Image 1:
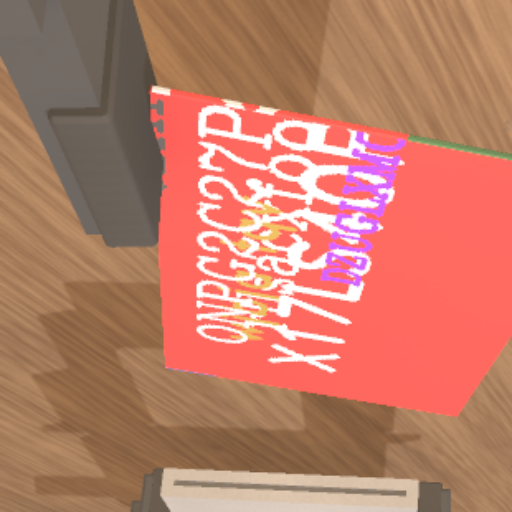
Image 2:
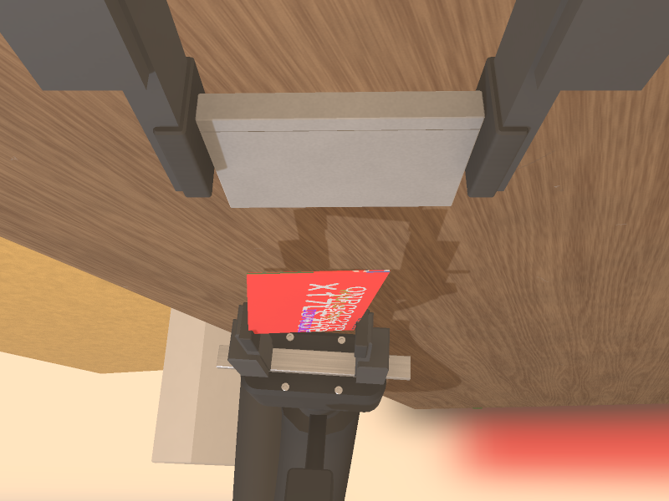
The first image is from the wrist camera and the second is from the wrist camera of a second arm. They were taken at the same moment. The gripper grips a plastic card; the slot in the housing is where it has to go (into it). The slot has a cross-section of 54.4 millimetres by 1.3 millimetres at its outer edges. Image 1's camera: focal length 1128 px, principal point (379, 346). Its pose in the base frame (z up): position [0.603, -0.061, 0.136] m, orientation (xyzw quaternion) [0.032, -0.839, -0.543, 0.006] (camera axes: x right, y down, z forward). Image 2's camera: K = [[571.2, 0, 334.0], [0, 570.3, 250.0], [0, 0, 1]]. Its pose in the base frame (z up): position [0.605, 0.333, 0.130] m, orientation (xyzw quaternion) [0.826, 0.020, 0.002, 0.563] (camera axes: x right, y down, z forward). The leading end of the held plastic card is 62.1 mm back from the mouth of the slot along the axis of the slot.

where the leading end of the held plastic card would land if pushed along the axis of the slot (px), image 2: (310, 192)

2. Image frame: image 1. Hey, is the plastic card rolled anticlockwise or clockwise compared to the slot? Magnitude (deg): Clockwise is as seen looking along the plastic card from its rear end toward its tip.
4° clockwise

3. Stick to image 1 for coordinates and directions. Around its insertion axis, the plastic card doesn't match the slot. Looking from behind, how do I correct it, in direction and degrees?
Counter-clockwise by 4°

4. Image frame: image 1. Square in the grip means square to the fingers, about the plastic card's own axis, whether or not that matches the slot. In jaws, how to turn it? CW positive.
-8°
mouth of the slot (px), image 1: (290, 488)
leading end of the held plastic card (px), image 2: (319, 272)

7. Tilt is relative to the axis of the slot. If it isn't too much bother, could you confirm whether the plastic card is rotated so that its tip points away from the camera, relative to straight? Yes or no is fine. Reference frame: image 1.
Yes

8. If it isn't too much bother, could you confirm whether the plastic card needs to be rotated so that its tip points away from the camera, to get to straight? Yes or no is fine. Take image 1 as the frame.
No

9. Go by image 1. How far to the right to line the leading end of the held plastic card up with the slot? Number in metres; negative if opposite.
-0.008
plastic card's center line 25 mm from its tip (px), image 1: (328, 338)
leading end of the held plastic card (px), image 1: (313, 390)
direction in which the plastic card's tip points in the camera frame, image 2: [0.13, -0.39, -0.91]

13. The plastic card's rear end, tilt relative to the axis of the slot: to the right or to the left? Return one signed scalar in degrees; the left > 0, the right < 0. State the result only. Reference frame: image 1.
-8

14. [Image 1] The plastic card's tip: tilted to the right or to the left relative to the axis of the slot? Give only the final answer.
left
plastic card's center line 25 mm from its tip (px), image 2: (313, 293)
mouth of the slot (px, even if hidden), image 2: (340, 195)
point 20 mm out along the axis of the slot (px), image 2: (341, 226)
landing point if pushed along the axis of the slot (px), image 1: (325, 484)
